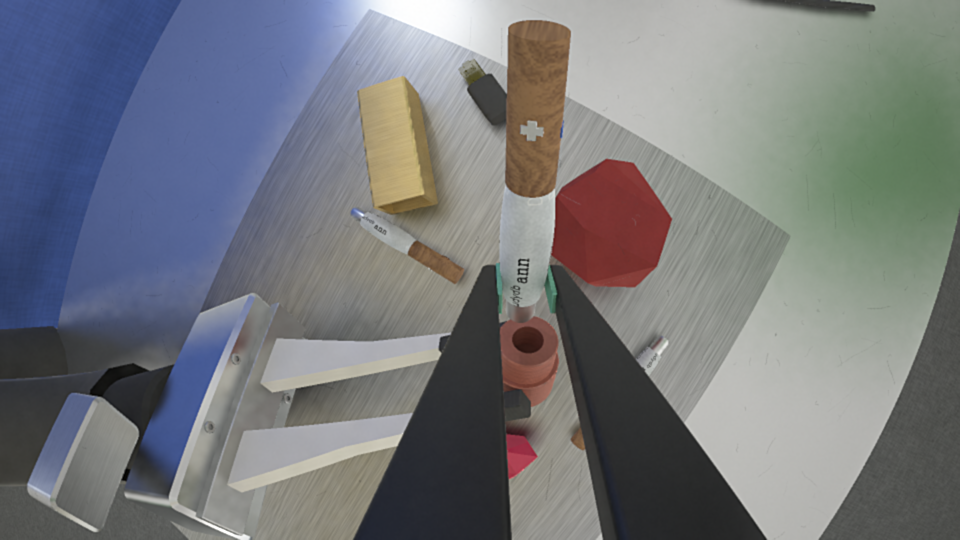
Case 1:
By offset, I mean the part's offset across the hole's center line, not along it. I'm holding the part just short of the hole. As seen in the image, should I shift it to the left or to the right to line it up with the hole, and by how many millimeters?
To the right, 3 mm

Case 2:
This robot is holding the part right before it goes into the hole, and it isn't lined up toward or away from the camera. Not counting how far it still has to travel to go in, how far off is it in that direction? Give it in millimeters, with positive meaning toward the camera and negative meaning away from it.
-3 mm
